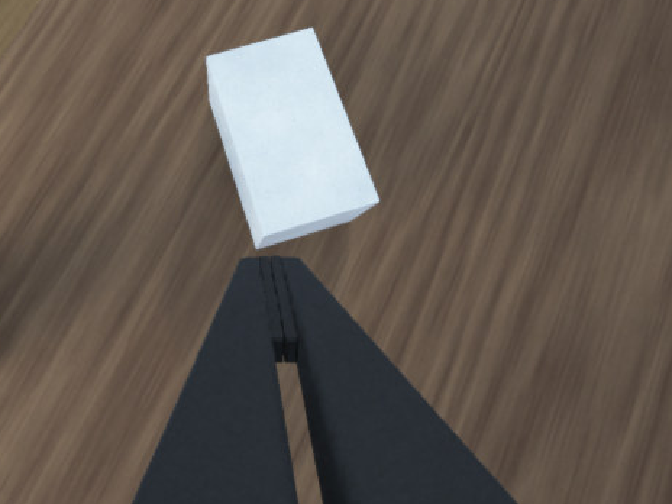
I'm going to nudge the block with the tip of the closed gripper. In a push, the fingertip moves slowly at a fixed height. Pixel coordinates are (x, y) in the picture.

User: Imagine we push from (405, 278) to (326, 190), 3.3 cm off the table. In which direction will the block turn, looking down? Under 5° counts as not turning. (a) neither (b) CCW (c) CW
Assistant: a
